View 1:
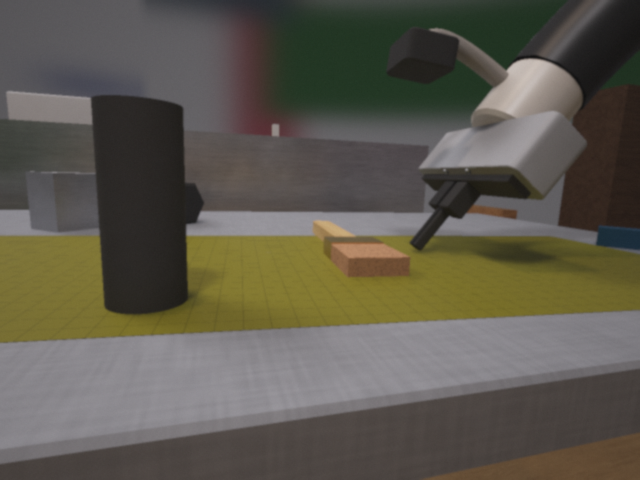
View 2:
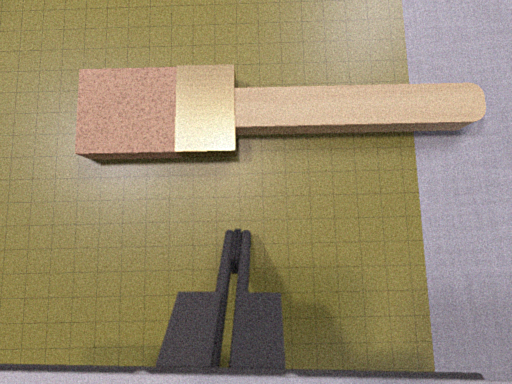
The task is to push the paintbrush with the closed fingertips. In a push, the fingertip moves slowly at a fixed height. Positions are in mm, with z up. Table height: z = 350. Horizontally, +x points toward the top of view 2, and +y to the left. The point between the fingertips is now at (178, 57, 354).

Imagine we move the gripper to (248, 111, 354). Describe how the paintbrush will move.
It slides, and turns clockwise by about 20° (seen from above).

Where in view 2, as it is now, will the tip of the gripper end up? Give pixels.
(125, 88)

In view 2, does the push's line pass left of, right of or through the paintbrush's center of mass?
Left of it

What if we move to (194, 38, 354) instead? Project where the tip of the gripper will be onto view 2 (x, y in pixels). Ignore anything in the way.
(280, 199)
